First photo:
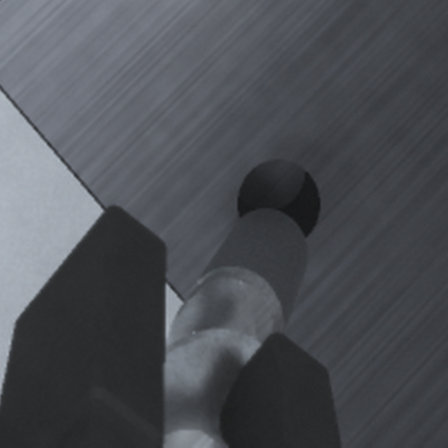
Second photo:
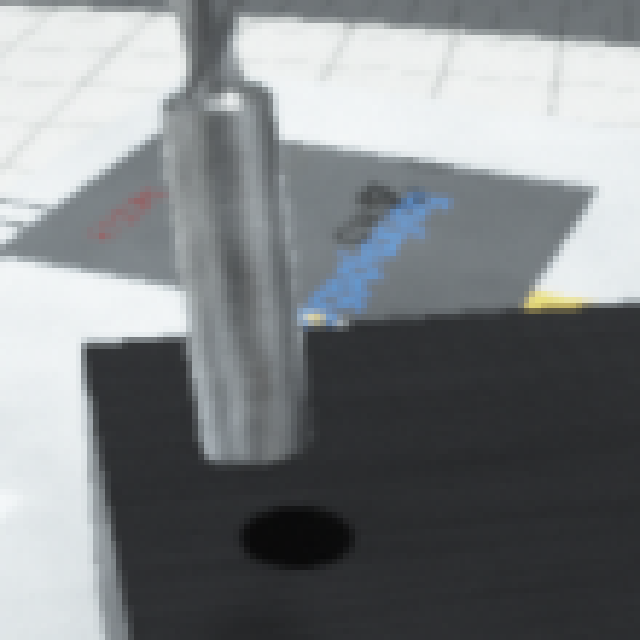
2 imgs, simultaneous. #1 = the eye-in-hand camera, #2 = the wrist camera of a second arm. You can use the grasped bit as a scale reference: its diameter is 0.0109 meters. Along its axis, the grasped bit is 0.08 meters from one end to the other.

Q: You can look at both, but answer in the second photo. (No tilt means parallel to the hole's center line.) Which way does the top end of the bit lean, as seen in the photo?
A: Left
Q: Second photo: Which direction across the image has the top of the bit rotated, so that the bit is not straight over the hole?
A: Left
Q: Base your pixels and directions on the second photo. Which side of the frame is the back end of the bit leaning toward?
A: Left
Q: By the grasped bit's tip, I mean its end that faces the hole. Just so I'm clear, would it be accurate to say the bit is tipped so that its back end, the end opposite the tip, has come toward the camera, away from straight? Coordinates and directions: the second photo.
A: No
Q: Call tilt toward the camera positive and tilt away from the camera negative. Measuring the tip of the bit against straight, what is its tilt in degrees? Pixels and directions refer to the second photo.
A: +9°
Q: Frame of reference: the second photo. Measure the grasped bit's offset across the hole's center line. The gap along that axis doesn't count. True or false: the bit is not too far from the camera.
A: True
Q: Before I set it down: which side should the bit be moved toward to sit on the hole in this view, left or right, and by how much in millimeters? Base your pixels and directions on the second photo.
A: Right, 3.8 millimeters
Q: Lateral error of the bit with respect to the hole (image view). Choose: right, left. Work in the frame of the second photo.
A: Left
